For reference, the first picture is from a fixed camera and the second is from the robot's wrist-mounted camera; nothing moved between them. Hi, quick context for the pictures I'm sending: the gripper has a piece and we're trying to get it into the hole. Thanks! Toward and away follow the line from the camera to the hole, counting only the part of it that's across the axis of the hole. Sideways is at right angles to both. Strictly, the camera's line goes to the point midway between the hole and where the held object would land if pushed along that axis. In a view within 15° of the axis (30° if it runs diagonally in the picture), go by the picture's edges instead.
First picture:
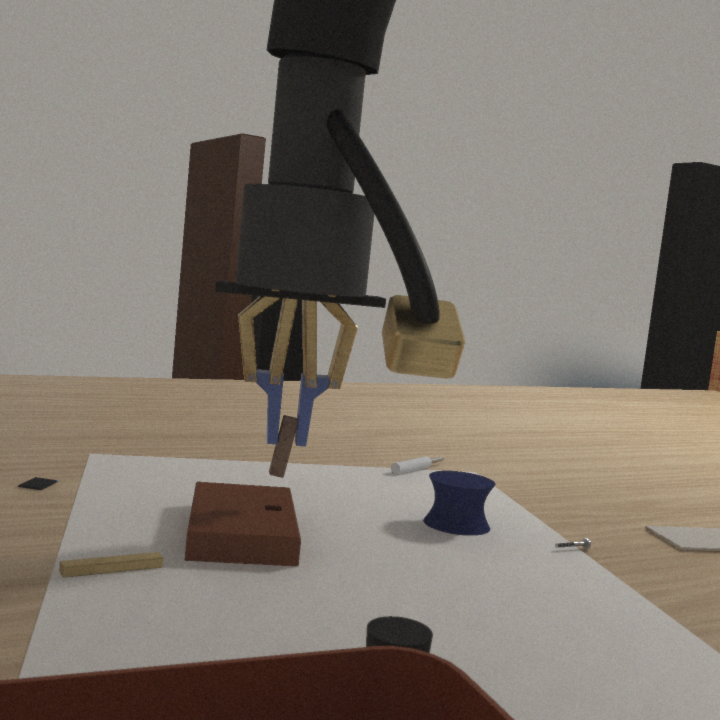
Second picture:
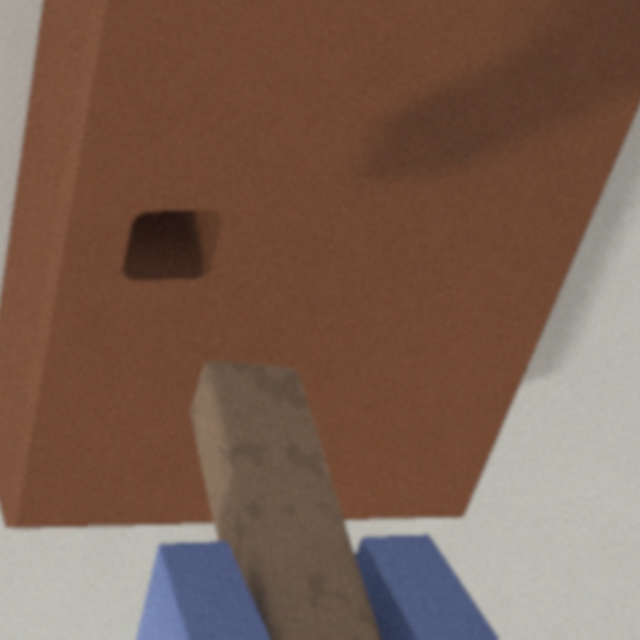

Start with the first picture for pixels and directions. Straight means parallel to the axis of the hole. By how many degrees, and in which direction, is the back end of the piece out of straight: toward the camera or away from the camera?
5°, away from the camera
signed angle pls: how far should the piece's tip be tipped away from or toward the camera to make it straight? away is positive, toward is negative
+5°
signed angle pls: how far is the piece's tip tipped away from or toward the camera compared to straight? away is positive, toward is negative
-5°
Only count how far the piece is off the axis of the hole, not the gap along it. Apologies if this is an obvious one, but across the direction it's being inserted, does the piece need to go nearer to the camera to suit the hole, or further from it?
nearer
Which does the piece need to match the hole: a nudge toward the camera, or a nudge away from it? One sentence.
It needs a nudge toward the camera.
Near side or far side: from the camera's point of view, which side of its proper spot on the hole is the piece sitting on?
Far side
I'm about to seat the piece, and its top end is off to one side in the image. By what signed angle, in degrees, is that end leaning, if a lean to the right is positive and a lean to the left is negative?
9°
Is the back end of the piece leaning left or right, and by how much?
Right, 9°
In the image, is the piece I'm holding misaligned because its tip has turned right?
No
